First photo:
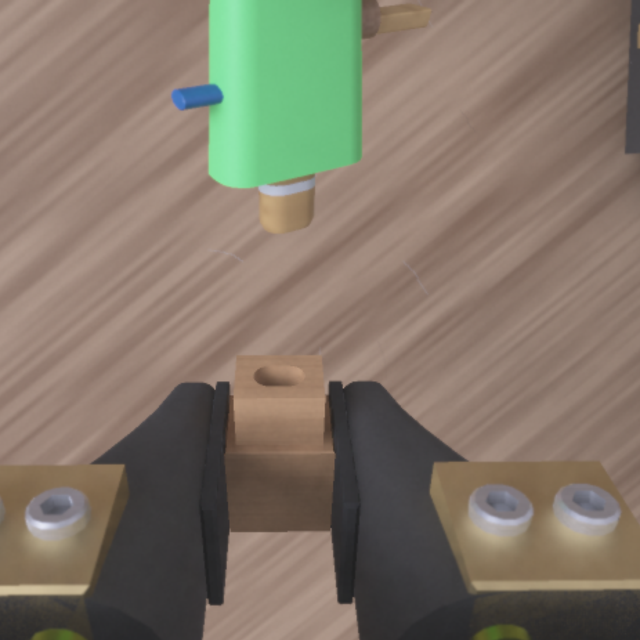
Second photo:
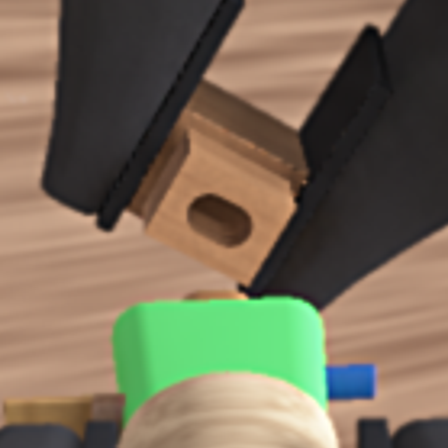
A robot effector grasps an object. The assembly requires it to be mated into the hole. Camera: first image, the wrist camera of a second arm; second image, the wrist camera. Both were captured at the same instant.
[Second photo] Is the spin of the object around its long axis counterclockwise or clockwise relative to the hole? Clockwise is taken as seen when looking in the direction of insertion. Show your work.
Across its leading end, its midline runs from (181, 310) to (246, 308)
Matched to the hole, that would run from (185, 294) to (242, 323)
So it's rolled about 30° counterclockwise
Final answer: Counterclockwise

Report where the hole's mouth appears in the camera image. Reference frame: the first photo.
(279, 375)

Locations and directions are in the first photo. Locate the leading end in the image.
(286, 224)

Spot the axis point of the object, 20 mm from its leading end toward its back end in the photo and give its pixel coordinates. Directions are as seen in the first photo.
(287, 27)

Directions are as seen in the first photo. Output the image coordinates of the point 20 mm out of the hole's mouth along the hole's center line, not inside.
(278, 233)

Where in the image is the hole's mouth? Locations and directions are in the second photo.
(219, 220)

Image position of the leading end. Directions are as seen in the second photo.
(214, 309)

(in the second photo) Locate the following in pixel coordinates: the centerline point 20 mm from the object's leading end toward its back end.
(224, 415)

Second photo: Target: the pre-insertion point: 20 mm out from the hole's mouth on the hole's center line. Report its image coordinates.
(229, 302)

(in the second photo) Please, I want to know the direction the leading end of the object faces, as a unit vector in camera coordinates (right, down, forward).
[-0.07, -0.47, 0.88]

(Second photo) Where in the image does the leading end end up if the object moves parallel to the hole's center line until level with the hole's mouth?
(205, 224)

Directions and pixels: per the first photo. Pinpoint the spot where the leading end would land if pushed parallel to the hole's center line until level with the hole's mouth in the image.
(286, 371)
